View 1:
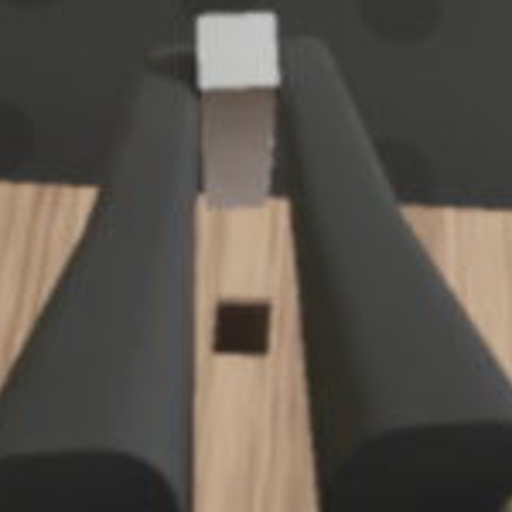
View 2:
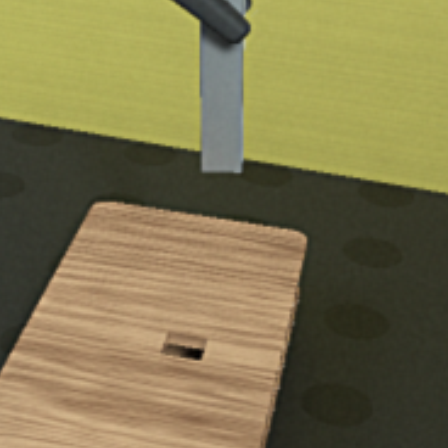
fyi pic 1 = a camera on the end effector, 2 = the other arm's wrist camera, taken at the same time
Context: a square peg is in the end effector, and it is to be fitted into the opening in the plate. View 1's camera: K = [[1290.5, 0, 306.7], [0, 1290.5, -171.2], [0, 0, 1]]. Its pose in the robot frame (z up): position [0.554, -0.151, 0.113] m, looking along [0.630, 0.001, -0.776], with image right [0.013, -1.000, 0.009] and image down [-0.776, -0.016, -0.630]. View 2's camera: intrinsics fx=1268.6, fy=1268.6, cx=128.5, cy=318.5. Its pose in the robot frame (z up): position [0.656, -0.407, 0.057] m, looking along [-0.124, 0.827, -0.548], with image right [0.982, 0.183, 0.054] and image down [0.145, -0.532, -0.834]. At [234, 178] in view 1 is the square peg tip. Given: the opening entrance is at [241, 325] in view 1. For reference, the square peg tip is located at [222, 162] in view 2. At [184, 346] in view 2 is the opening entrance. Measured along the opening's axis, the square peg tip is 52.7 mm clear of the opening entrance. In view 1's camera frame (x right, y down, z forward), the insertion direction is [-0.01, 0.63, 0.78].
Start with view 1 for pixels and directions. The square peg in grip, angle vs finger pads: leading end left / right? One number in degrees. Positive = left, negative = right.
1
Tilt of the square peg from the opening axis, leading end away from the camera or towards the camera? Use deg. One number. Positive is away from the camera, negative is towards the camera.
6
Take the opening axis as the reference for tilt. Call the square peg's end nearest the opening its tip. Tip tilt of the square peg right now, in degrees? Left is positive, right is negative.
+2°
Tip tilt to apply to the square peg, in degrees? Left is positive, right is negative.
-2°
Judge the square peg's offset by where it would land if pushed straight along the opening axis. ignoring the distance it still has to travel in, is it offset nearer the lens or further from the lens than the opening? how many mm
further from the lens, 5 mm
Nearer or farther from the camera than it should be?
farther
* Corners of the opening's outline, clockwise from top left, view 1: [215, 294], [273, 298], [268, 357], [209, 353]
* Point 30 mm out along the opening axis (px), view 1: [236, 264]
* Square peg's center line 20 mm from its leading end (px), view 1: [235, 130]
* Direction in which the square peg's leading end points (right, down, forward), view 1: [-0.05, 0.56, 0.83]
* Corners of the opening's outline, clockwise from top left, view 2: [168, 331], [208, 338], [201, 361], [160, 353]
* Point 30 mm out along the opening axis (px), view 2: [194, 243]
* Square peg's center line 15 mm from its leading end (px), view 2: [222, 103]
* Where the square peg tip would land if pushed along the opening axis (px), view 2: [202, 349]
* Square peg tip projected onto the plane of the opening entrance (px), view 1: [244, 299]
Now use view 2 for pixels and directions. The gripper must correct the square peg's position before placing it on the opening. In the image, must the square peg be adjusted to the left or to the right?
To the left
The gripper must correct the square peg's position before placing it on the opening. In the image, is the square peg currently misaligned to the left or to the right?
To the right
